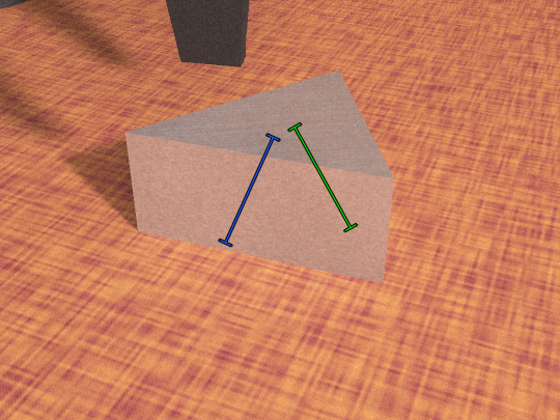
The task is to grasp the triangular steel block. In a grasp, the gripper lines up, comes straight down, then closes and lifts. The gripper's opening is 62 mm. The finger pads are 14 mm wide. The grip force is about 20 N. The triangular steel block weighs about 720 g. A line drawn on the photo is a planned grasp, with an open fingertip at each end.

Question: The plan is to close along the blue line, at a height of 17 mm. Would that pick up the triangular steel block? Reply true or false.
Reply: false
